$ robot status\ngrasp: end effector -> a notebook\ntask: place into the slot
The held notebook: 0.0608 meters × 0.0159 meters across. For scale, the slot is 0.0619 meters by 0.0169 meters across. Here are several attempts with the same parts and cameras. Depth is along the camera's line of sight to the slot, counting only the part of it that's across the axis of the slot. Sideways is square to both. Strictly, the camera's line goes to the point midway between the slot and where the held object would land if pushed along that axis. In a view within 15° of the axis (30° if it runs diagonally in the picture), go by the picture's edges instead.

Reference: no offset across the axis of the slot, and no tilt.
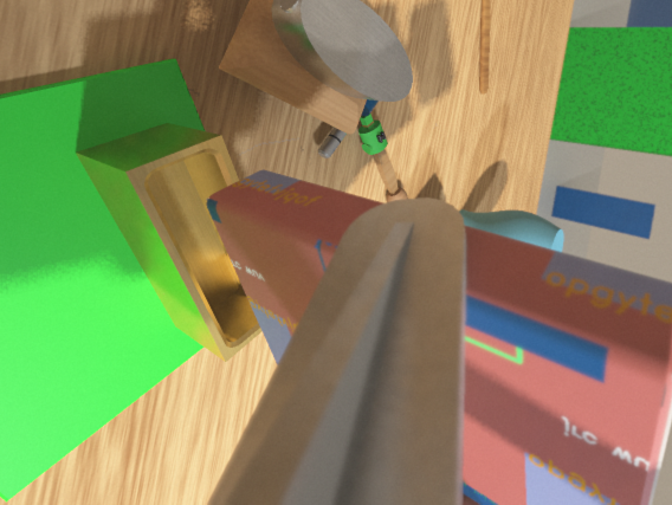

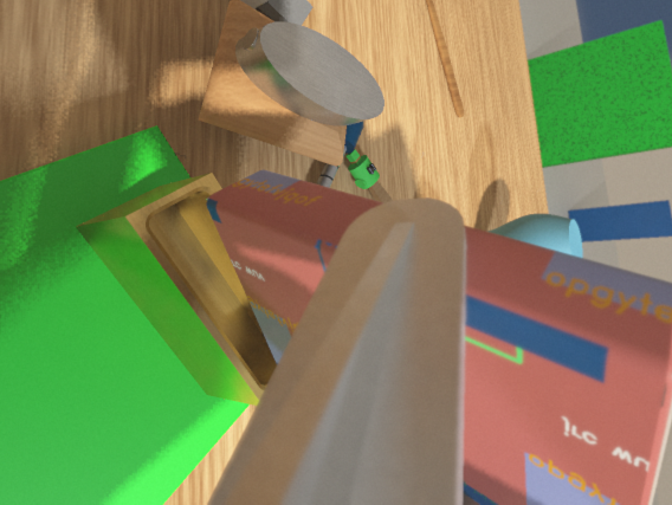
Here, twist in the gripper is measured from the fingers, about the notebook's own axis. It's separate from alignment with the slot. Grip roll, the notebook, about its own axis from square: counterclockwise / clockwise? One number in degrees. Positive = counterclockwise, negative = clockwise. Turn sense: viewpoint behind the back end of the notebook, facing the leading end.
0
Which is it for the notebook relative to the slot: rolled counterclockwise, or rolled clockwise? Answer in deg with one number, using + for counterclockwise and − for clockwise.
-1
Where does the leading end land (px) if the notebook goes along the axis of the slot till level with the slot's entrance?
(230, 279)

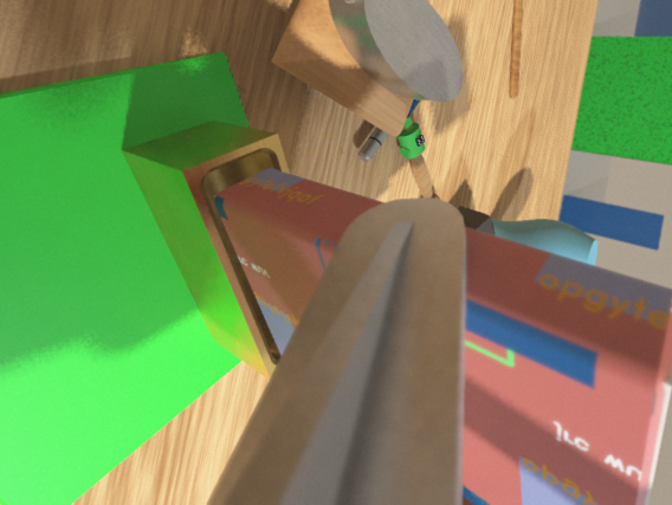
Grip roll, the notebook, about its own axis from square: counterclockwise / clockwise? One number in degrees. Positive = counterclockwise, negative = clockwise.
0
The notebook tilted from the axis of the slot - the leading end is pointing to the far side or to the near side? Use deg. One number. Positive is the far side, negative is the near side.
1
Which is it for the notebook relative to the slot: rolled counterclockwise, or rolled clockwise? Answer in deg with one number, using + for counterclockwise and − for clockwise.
1
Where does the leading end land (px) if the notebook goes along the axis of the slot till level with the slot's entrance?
(276, 273)

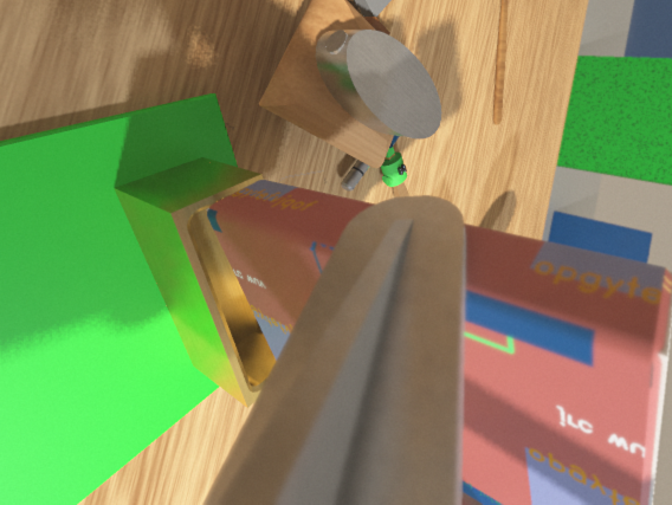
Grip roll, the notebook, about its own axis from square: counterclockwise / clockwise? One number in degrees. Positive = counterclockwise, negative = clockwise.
0
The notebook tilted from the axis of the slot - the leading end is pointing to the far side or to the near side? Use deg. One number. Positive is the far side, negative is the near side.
3
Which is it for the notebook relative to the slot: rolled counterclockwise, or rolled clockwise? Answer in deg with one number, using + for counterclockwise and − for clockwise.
4
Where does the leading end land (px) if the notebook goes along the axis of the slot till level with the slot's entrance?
(250, 274)

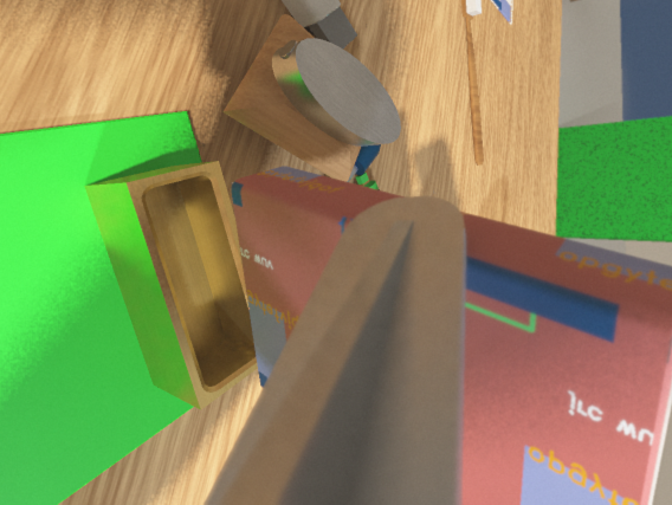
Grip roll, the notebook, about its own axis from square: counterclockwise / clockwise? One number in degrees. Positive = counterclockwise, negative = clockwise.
-12
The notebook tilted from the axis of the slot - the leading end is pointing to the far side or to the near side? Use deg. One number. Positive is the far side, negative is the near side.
-7
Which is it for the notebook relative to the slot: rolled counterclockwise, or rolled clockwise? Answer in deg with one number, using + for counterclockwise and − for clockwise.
0
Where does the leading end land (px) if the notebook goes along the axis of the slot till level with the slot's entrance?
(220, 269)

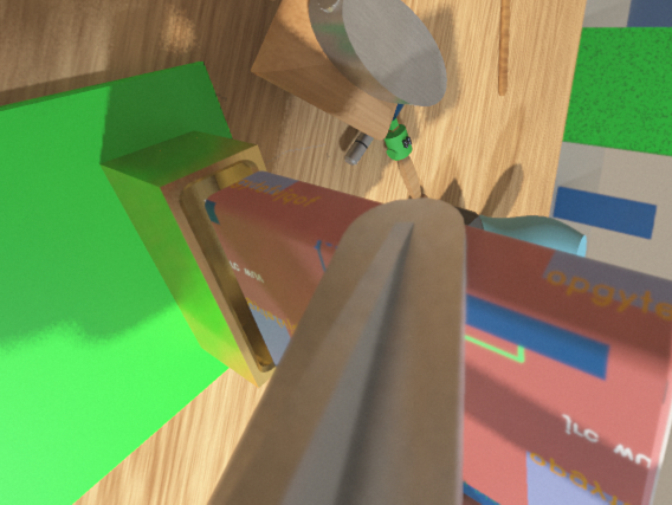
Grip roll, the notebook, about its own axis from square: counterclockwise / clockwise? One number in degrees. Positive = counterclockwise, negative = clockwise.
0
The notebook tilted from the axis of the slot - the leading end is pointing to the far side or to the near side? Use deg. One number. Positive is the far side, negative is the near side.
0
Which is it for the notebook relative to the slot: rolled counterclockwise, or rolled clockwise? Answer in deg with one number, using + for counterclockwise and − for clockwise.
0
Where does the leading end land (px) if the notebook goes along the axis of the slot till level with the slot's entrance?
(258, 272)

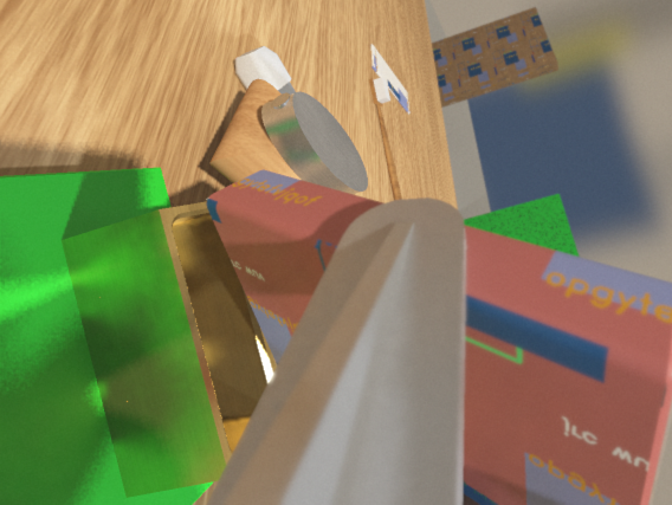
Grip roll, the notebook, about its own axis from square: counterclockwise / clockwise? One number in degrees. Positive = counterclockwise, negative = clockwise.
0
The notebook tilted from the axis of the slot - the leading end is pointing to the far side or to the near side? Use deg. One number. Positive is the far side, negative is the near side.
16
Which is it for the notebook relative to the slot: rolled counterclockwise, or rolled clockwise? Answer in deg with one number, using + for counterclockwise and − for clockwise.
22
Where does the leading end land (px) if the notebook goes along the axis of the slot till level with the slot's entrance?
(221, 291)

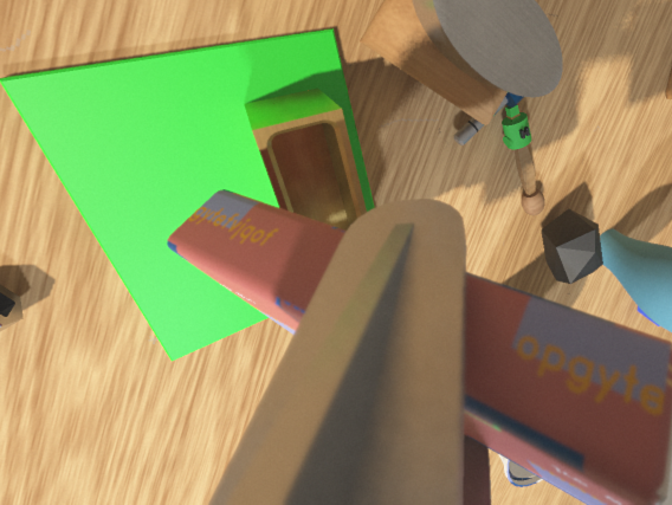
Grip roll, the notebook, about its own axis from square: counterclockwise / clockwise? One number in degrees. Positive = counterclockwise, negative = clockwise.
20
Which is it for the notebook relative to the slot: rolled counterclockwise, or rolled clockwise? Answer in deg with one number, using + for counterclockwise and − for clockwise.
20
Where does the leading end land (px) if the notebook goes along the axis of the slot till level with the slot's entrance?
(268, 259)
